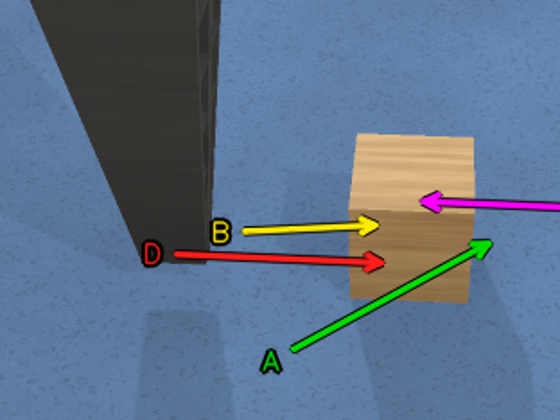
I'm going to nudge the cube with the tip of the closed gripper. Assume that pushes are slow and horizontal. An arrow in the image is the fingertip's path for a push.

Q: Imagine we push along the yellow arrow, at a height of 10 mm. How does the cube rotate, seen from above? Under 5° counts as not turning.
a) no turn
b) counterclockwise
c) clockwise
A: a
